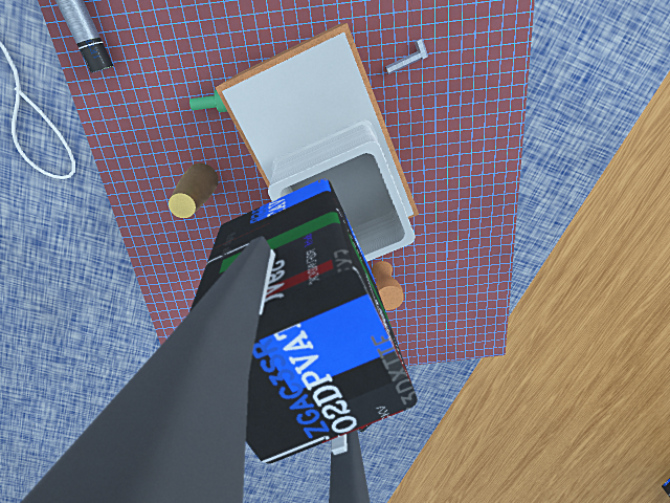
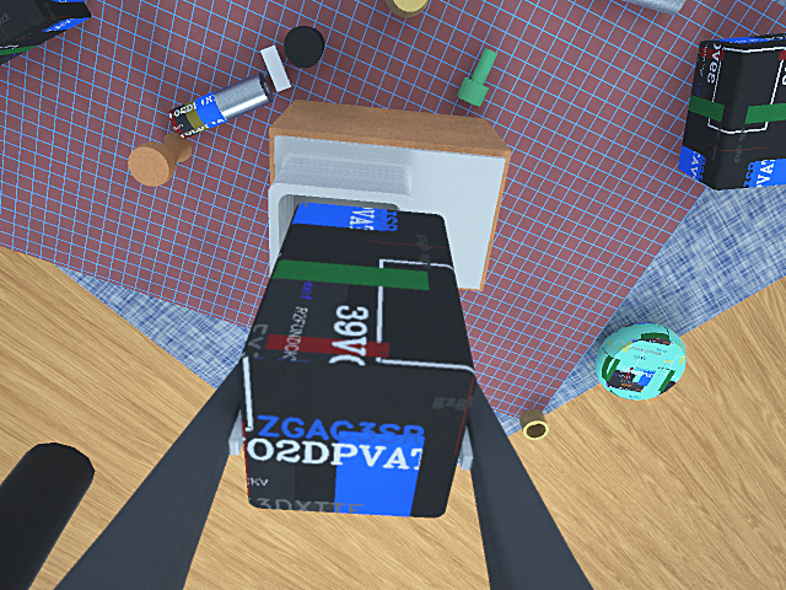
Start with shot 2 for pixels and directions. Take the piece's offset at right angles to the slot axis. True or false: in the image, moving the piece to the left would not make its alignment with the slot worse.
True

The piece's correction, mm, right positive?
-13.5 mm

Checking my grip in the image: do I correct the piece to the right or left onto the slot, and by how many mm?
Left, 13.5 mm

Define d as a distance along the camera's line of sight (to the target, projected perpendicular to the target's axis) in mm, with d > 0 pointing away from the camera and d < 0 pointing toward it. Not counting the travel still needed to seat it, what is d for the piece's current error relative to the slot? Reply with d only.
-21.8

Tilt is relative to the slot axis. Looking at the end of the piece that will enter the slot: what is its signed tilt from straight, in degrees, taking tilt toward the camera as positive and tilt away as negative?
4°
